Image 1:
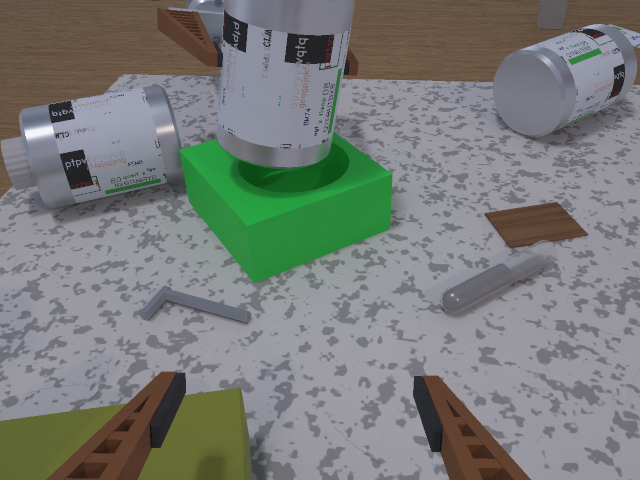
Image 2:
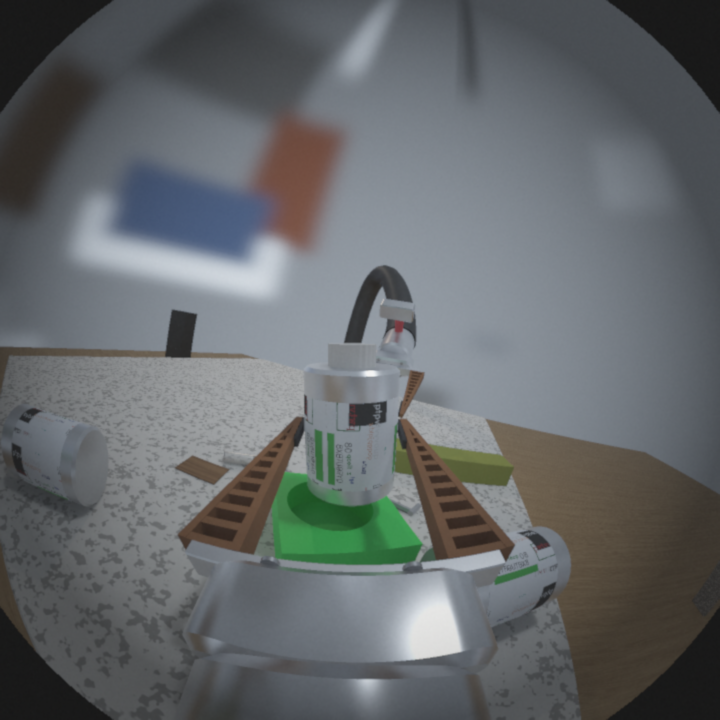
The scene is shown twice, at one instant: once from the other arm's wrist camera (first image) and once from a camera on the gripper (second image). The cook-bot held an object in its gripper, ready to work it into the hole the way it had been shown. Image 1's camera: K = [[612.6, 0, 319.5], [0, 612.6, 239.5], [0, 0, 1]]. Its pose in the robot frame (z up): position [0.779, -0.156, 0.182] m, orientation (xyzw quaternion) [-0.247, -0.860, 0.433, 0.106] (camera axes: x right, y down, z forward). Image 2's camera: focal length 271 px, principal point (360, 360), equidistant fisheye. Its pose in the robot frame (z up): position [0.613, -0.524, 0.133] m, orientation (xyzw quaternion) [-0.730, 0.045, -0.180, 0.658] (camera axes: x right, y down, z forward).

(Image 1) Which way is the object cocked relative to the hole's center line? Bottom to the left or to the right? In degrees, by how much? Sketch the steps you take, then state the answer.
Bottom at (273, 143)
50 mm back along its center line: (286, 35)
If it were straight, that would be at (264, 36)
The difference has a component of 21.6 px to the right
At about 2.4 px/mm, that's 21.6 / 2.4 = 9.0 mm
Its top leans asin(9.0 / 50) = 10° that way, so its bottom points to the left
=> left, 10°
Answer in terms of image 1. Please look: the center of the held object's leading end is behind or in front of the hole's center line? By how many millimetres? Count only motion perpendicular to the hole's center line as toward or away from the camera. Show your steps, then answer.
Image 1: bottom at (273, 143), hole at (293, 162)
Image 2: bottom at (350, 484), hole at (330, 503)
Let g be the gap along the axis, d the offset away from image 1's camera, and s the offset to the right in image 1
s ≈ -8.8 mm
In image 1 it looks 9.0 mm out along the axis: 0.87 g + 0.5 d + 0.01 s = 9.0
In image 2 it looks 14.3 mm out along the axis: 0.82 g - 0.57 d + 0.07 s = 14.3
Solving: g = 14.0 mm, d = -6.1 mm
=> in front, 6.1 mm
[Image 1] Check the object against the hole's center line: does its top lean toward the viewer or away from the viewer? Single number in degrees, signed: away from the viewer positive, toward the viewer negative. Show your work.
If it were straight, the object would be seen about 62° from end-on
It's seen about 65° from end-on
Its top leans 65 - 62 = 3° away from the viewer, so its bottom points toward the viewer
=> 3
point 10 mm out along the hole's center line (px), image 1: (292, 144)
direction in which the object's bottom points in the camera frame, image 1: [-0.15, 0.82, 0.55]
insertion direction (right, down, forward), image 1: [0.03, 0.80, 0.60]
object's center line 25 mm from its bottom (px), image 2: (350, 447)
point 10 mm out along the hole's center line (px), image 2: (333, 490)
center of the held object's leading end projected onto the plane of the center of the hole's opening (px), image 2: (346, 501)
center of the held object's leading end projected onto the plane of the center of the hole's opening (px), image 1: (276, 170)
